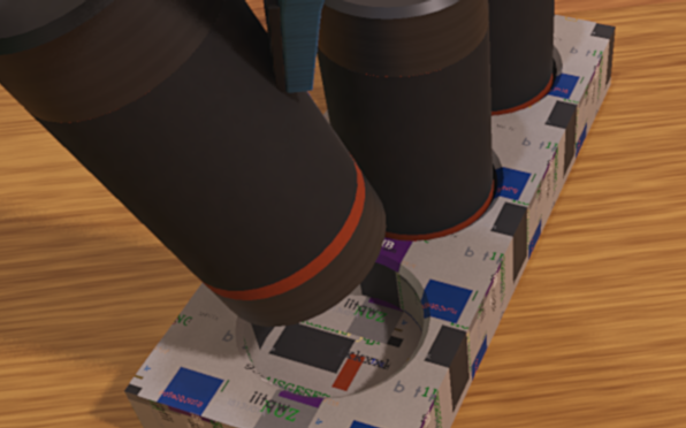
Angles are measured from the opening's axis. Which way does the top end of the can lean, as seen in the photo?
Left

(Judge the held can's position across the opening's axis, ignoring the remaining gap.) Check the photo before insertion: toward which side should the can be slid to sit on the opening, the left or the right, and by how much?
The right, 3.4 mm

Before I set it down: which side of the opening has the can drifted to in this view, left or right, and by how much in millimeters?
Left, 3.4 millimeters

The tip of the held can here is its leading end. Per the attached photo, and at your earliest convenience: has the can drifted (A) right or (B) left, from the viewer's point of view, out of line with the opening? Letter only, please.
B
